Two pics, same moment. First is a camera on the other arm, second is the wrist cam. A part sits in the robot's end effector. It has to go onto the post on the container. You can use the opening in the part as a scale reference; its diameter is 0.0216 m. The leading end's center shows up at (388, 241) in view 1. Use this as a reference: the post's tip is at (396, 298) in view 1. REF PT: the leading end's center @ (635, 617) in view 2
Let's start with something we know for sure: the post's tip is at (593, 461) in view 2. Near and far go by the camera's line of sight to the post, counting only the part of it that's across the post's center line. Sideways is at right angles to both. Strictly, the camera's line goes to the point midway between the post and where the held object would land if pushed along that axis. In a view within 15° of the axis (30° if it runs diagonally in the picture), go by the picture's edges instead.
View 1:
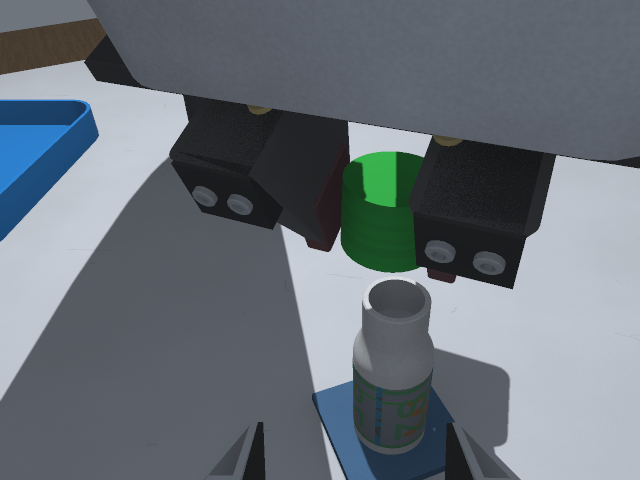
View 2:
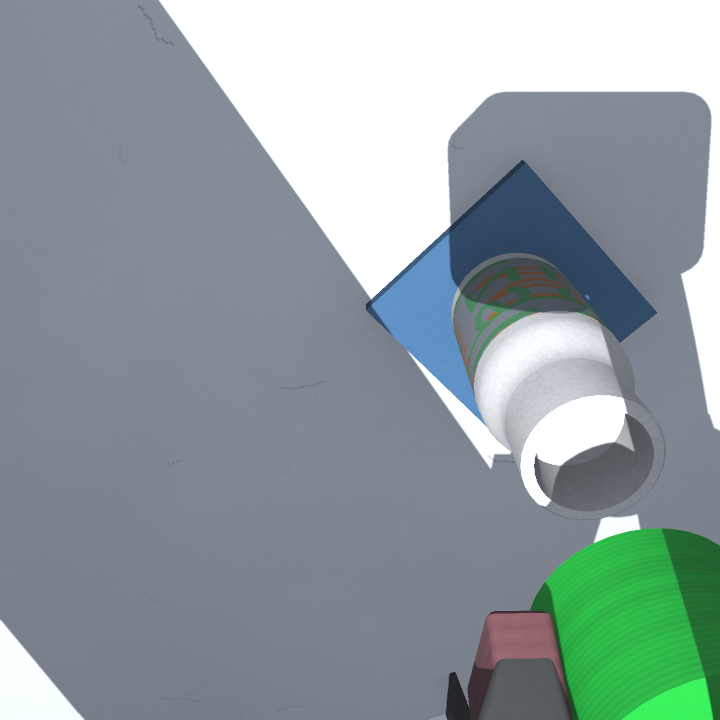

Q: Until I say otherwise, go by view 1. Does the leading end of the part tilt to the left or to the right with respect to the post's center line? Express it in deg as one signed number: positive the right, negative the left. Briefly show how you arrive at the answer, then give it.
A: Leading end at (388, 241)
10 mm back along its center line: (391, 210)
If it were straight, that would be at (389, 209)
The difference has a component of 1.8 px to the right
At about 4.02 px/mm, that's 1.8 / 4.02 = 0.4 mm
Its rear end leans asin(0.4 / 10) = 2° that way, so its leading end points to the left
Answer: -2

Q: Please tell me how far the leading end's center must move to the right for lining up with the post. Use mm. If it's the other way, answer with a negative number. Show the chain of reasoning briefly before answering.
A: Leading end at (388, 241), post at (396, 298)
Gap along the axis ≈ 24.6 mm
Pushed straight on, it lands at (385, 309)
Its miss has a component of 10.6 px to the left
Scale that way ≈ 3.44 px/mm
Offset = 10.6 / 3.44 = 3.1 mm
Answer: 3.1

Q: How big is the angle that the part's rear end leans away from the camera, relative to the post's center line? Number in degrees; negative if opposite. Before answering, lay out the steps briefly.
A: If it were straight, the part would be seen about 53° from end-on
It's seen about 52° from end-on
Its rear end leans 53 - 52 = 1° nearer to the camera, so its leading end points further from the camera
Answer: -1

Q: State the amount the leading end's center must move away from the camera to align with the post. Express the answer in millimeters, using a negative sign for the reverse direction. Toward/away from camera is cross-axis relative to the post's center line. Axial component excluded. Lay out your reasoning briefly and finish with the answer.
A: View 1: leading end at (388, 241), post at (396, 298)
View 2: leading end at (635, 617), post at (593, 461)
Let g be the gap along the axis, d the offset away from view 1's camera, and s the offset to the right in view 1
s ≈ -3.1 mm
In view 1 it looks 14.6 mm out along the axis: 0.73 g + 0.68 d + 0.01 s = 14.6
In view 2 it looks 17.5 mm out along the axis: 0.58 g - 0.79 d + 0.2 s = 17.5
Solving: g = 24.6 mm, d = -4.9 mm
Answer: 4.9

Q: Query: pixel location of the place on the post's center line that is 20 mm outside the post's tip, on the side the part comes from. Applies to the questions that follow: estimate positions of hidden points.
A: (399, 244)

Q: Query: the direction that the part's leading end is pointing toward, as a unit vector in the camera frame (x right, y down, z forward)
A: [0.00, 0.78, 0.62]

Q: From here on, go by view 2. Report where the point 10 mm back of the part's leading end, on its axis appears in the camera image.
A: (673, 687)

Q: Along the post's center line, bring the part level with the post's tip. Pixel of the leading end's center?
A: (577, 495)

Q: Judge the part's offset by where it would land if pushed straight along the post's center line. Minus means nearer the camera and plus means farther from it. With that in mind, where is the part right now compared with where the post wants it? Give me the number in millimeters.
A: +4.1 mm

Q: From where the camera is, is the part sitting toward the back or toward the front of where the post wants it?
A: back
